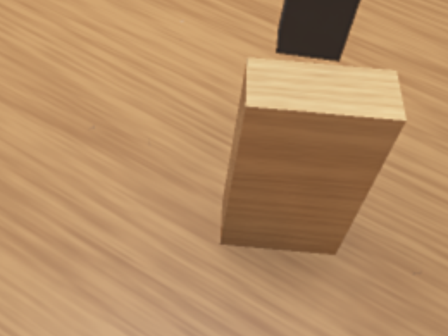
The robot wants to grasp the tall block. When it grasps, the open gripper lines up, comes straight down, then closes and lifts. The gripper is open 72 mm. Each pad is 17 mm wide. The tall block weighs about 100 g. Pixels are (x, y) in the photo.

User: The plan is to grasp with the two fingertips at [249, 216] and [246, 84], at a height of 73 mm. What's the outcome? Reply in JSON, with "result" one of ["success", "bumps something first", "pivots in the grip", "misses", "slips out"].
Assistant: {"result": "success"}
